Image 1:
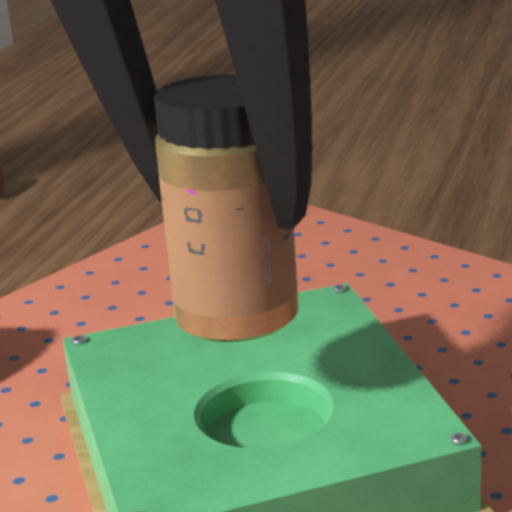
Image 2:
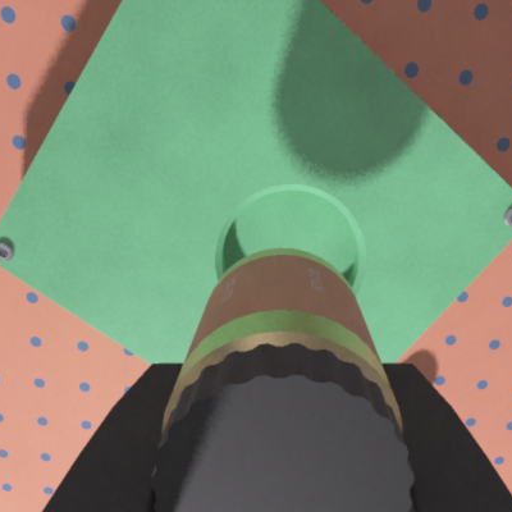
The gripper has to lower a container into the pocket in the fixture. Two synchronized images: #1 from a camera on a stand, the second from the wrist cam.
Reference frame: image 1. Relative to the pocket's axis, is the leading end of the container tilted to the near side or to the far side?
near side

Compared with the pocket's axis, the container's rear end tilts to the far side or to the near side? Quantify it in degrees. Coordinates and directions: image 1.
far side, 2°

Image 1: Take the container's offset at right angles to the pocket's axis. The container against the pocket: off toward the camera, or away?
toward the camera

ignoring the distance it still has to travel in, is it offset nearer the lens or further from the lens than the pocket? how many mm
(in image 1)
nearer the lens, 2.4 mm
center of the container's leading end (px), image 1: [237, 316]
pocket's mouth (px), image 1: [264, 408]
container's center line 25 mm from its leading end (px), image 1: [231, 247]
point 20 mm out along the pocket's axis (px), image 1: [260, 358]
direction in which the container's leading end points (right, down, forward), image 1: [0.02, 0.91, 0.41]
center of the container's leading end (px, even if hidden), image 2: [282, 323]
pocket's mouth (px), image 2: [290, 263]
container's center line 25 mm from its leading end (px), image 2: [282, 359]
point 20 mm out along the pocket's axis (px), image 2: [293, 281]
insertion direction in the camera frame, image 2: [-0.02, -0.47, 0.88]
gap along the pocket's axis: 38.5 mm
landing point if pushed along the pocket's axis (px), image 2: [279, 281]
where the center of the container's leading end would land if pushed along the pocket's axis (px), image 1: [245, 413]
